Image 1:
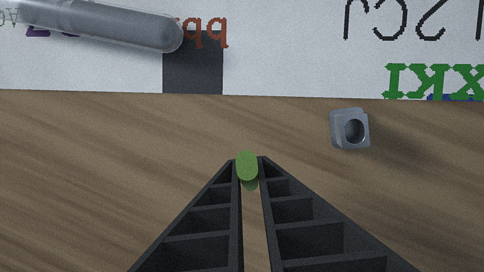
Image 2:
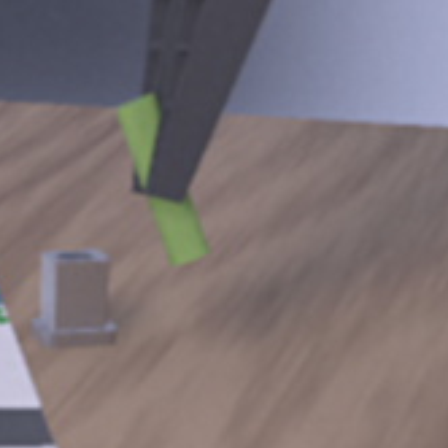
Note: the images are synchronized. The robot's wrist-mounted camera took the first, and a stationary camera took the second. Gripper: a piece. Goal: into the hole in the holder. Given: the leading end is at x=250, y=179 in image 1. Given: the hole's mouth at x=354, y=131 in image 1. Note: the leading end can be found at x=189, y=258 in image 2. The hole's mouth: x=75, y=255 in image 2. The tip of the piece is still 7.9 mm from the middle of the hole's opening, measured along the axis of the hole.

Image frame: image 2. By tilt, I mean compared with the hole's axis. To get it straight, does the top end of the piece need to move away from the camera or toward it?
Toward
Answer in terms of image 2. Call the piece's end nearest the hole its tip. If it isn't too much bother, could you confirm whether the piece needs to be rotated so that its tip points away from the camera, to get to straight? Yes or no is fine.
Yes
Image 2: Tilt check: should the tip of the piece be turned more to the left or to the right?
left
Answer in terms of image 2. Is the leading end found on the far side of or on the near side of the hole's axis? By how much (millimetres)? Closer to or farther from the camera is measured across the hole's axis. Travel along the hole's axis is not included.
near side, 35 mm
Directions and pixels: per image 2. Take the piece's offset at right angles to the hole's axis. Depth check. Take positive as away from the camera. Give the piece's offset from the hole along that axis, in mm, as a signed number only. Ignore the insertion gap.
-35
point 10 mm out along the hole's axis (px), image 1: x=360, y=134
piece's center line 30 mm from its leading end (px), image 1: x=247, y=167
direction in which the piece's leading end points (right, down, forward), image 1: [0.04, 0.26, 0.97]
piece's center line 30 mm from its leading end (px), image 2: x=140, y=117
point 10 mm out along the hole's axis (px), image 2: x=76, y=209
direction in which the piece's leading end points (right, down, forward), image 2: [0.36, 0.87, 0.33]
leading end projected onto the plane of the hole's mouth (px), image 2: x=188, y=296
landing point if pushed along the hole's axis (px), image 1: x=252, y=174
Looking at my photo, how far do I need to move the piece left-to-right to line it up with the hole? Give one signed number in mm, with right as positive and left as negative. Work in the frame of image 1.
+39 mm
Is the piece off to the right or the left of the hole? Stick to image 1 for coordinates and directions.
It's off to the left.
